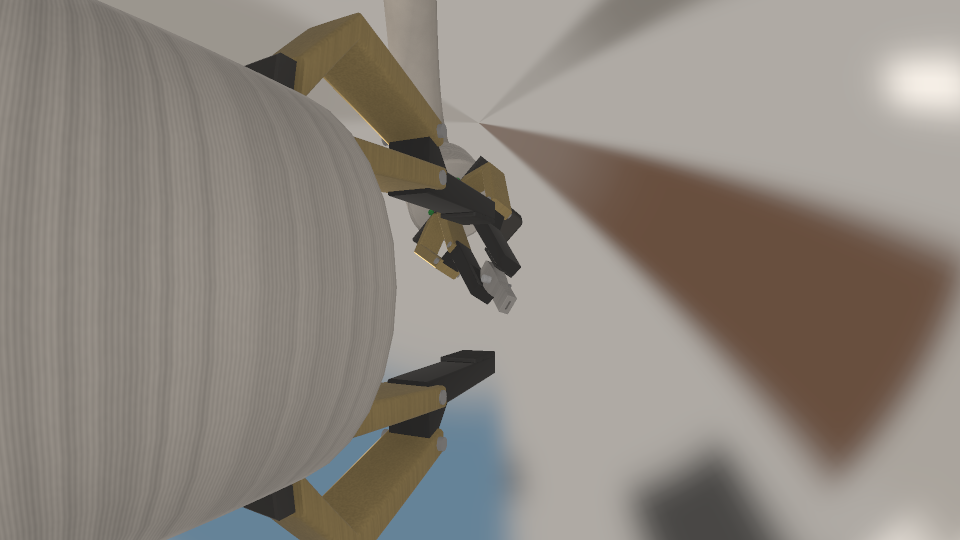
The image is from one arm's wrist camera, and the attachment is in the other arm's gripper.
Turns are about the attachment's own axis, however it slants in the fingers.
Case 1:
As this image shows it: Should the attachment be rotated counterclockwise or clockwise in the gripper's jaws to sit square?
Clockwise
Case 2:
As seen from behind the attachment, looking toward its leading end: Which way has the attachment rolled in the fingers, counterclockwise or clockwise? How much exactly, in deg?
14 degrees clockwise
